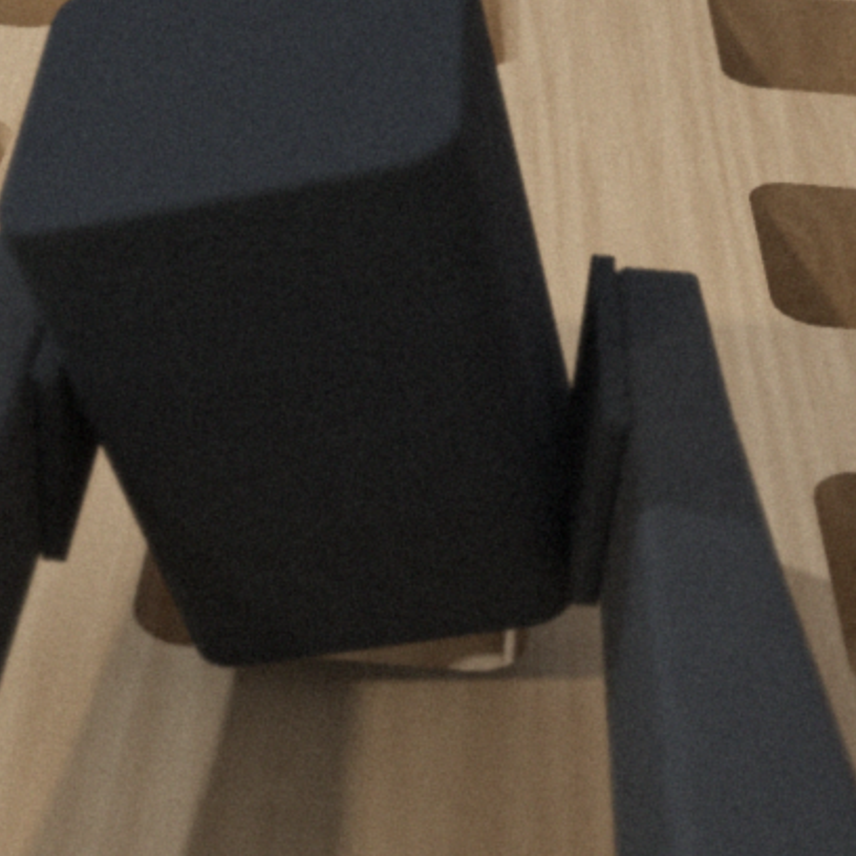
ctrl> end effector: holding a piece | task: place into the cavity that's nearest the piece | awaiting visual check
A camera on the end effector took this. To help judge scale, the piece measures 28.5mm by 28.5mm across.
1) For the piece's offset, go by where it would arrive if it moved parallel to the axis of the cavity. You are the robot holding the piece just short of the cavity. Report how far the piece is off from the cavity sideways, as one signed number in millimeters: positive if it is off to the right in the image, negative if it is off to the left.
+3.6 mm

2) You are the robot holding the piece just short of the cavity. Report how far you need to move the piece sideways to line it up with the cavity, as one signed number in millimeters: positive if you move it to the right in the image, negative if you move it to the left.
-3.6 mm

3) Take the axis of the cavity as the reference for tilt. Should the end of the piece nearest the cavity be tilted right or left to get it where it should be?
left

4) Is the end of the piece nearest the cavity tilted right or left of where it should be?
right

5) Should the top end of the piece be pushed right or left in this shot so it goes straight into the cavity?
Right.

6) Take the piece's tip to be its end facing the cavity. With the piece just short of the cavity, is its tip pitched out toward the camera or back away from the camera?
Back away from the camera

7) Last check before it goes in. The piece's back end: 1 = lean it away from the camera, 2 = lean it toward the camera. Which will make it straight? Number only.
1

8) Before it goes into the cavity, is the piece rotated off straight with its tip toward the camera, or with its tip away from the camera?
It's rotated with its tip away from the camera.

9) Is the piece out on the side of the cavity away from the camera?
No

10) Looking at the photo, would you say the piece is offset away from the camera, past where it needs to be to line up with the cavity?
No

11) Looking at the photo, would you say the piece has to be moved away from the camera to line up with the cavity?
Yes
